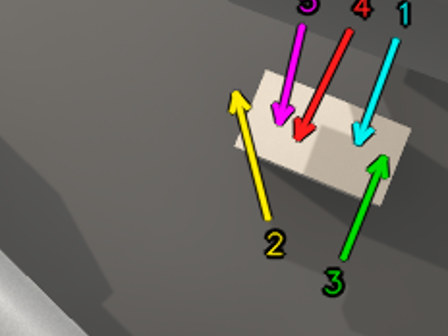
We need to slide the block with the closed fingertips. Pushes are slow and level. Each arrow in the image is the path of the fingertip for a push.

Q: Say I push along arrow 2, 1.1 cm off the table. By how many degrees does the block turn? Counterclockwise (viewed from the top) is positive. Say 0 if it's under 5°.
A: -41
